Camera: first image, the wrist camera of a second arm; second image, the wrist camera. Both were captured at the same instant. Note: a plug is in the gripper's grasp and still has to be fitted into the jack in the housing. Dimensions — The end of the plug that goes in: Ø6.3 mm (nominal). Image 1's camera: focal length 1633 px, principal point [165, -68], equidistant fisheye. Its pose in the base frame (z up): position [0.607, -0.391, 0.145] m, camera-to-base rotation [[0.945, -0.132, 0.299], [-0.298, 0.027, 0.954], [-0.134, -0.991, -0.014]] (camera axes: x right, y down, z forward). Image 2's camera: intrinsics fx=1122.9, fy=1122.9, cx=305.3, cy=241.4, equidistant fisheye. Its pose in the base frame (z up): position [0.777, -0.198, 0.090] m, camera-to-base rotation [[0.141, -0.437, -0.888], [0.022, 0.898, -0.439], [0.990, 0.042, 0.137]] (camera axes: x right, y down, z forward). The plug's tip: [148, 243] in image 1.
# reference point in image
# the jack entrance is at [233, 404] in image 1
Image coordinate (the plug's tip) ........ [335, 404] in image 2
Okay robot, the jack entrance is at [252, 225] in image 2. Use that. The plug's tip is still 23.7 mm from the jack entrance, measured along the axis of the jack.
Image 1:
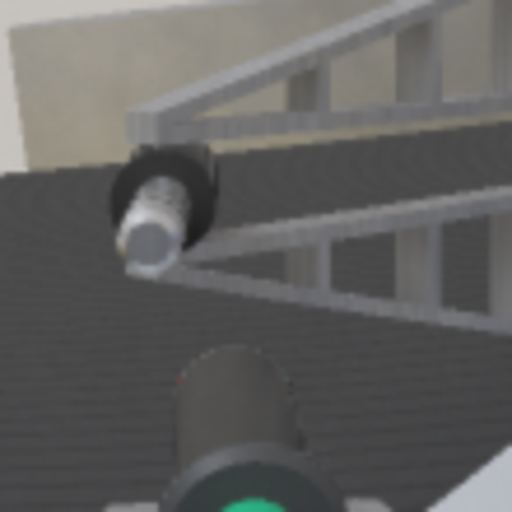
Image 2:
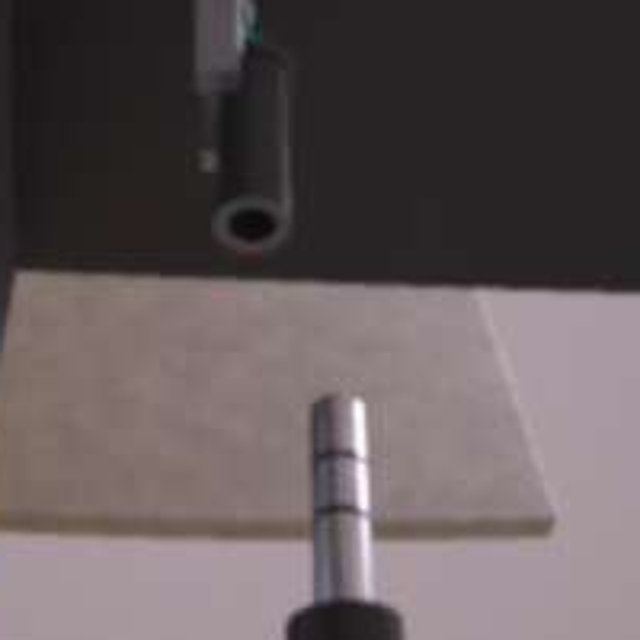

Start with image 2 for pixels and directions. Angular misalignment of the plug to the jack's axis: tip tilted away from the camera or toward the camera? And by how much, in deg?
Away, 2°
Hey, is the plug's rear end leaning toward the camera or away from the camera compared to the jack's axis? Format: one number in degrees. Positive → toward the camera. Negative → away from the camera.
2
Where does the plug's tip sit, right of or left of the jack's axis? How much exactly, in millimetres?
Right, 9.7 mm
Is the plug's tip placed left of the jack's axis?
No
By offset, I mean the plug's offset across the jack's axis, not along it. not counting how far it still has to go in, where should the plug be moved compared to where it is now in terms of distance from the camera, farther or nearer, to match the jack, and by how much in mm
nearer, 7.5 mm
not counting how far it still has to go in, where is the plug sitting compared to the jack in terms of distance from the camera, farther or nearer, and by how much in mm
farther, 7.5 mm
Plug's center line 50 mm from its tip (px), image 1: [170, 183]
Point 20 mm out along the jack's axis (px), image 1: [225, 348]
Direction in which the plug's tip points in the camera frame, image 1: [-0.04, -0.03, -1.00]
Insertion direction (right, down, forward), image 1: [0.00, -0.01, -1.00]
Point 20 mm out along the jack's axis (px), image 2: [252, 345]
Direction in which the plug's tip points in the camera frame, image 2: [-0.02, -0.70, 0.72]
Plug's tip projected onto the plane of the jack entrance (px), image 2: [326, 261]
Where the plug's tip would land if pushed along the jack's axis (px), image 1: [145, 292]
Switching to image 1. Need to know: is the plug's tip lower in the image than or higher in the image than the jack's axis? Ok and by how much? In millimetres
Higher, 9.7 mm
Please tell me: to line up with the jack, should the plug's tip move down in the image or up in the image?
Down
